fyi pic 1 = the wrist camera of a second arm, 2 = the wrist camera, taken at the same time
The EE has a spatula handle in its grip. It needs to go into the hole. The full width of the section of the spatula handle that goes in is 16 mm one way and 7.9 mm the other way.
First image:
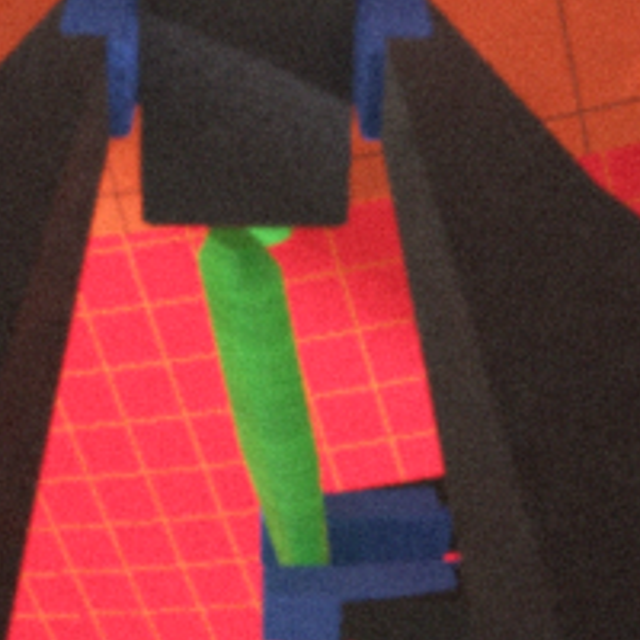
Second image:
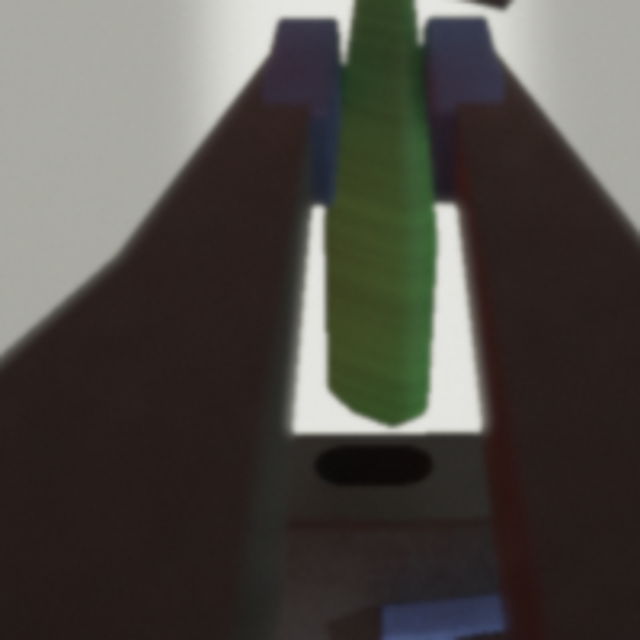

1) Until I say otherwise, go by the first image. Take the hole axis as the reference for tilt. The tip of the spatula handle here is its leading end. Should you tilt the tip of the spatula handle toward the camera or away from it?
toward
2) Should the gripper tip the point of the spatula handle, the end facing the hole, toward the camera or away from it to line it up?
Toward the camera
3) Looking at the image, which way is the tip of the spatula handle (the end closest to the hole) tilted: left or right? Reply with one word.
left
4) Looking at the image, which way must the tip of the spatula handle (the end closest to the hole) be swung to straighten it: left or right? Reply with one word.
right
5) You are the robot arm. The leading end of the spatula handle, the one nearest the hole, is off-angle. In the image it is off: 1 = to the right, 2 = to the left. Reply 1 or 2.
2
